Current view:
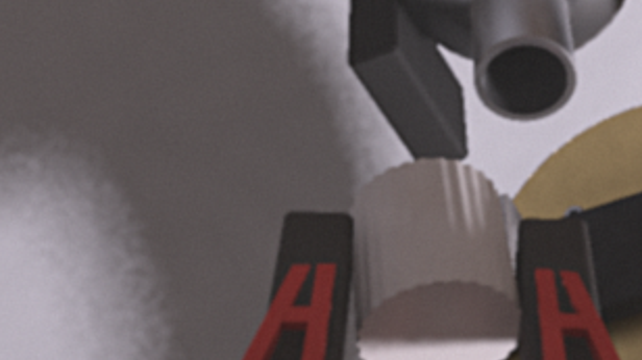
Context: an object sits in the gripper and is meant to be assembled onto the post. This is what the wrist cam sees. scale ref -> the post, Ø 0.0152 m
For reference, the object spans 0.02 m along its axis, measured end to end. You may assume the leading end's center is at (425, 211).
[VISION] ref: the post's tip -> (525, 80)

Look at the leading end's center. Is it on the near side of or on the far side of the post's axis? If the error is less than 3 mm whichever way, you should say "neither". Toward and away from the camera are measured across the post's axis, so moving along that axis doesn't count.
Far side
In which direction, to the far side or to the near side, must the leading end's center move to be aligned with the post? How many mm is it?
13.1 mm to the near side
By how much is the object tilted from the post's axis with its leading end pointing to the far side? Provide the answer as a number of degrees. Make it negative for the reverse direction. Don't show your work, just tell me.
-8
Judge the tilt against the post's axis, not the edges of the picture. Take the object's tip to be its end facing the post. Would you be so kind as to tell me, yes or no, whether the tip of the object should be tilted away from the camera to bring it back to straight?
Yes
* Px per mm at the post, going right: 6.9
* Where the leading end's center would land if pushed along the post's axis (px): (427, 155)
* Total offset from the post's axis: 19.8 mm
